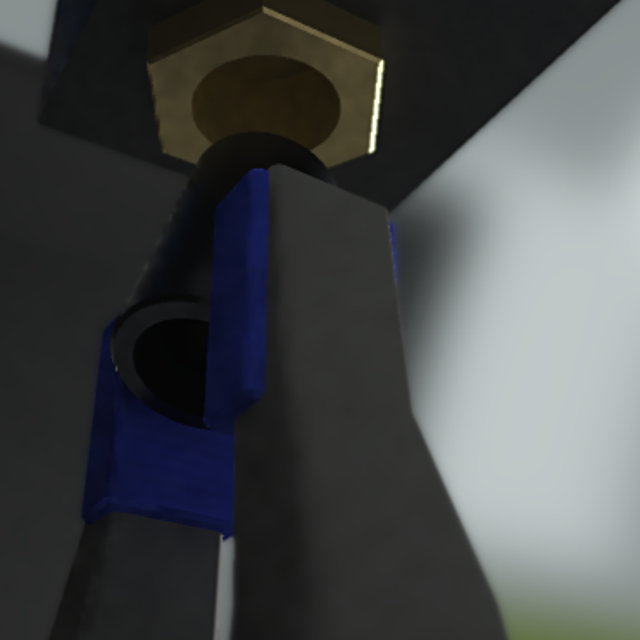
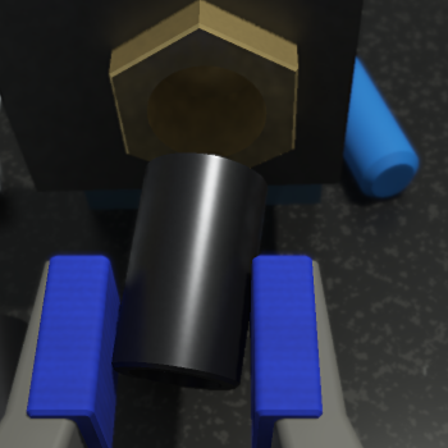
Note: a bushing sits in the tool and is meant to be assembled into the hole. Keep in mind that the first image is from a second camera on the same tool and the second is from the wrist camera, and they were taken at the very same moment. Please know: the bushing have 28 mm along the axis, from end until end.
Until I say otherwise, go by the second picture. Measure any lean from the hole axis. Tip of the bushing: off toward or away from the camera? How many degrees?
Toward, 20°

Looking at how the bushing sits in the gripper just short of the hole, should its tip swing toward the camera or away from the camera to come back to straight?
Its tip should swing 20° away from the camera.

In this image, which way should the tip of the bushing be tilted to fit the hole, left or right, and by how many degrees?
Left, 7 degrees

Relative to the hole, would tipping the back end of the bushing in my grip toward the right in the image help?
Yes
